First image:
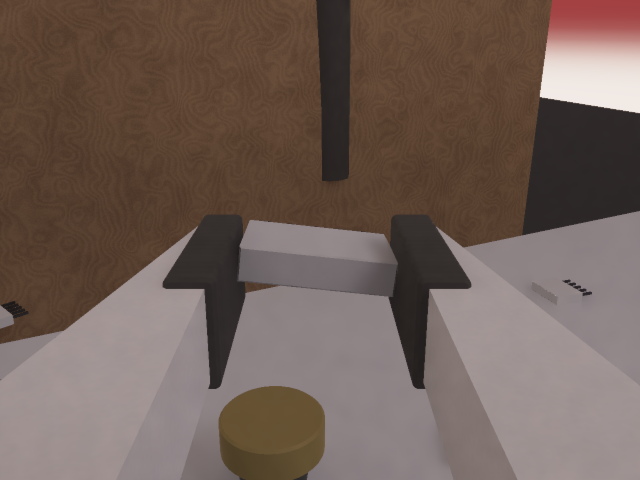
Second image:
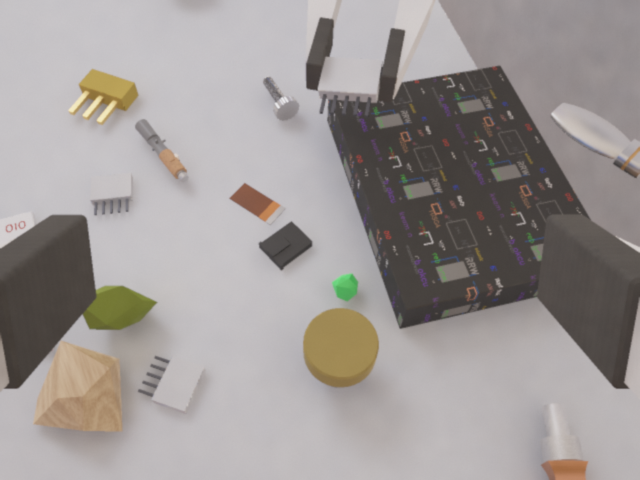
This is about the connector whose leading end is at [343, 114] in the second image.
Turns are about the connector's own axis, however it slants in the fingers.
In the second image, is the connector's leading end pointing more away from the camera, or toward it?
Toward
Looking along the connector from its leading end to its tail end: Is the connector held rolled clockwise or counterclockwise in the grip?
Counterclockwise
